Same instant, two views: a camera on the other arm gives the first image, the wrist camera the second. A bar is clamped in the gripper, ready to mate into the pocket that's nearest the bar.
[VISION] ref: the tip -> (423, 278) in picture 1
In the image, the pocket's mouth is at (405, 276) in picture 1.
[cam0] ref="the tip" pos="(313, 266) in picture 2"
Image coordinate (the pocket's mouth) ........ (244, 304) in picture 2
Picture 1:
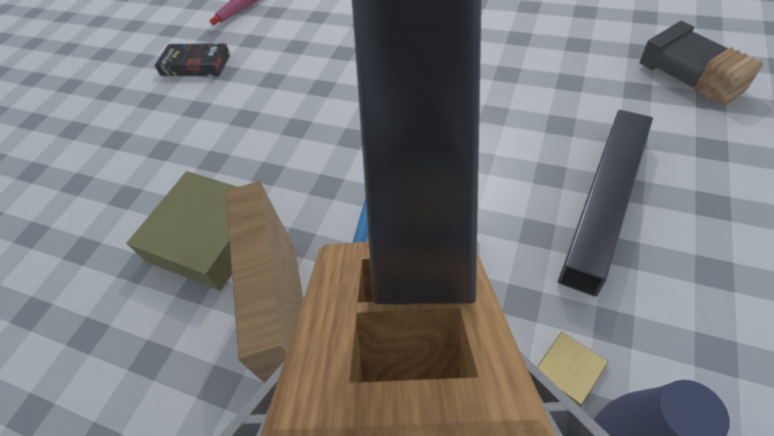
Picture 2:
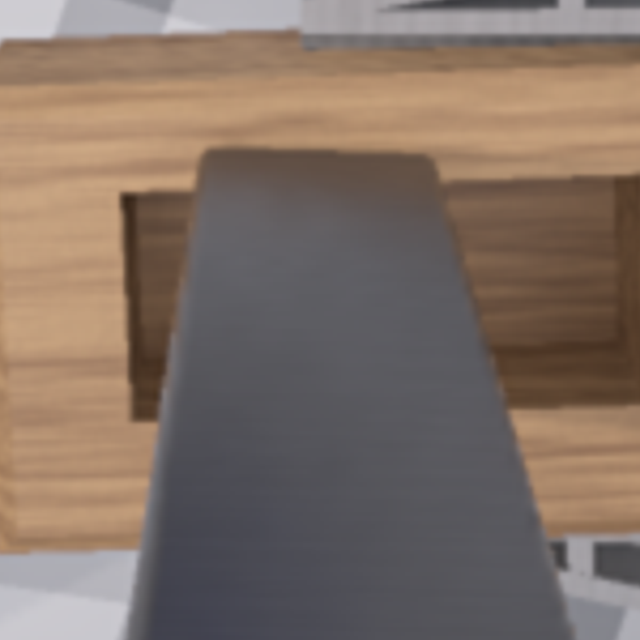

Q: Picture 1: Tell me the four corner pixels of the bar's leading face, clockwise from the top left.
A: (380, 258), (467, 257), (477, 303), (371, 304)

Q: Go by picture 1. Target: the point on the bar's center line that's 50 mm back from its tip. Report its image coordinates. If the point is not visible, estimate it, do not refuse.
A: (416, 21)

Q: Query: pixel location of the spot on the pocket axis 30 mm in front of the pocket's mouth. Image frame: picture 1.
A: (399, 144)

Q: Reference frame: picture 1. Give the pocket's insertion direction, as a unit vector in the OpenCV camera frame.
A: [0.05, 0.93, 0.35]

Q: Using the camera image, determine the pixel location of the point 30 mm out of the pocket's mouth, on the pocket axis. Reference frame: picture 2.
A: (239, 413)

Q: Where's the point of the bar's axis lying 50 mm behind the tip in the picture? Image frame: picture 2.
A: (324, 462)

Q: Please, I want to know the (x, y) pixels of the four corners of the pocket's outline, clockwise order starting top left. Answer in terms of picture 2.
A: (119, 191), (360, 183), (367, 414), (130, 422)

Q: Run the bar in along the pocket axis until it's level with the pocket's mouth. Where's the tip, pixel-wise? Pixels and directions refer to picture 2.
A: (313, 259)

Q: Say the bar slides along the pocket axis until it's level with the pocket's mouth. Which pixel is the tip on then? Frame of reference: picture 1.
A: (423, 289)

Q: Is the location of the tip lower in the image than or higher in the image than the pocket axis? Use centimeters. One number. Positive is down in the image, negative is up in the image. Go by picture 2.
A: -0.40

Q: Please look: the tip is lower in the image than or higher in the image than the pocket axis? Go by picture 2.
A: Higher

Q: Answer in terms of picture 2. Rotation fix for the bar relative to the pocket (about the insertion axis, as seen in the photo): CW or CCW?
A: CCW

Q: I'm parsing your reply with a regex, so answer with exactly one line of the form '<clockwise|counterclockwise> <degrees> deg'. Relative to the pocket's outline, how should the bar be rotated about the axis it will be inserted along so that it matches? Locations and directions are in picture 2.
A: counterclockwise 4.0 deg

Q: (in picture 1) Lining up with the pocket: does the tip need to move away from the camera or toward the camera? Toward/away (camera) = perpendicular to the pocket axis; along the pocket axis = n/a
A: Away

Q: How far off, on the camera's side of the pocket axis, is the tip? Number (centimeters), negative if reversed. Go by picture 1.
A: 0.58
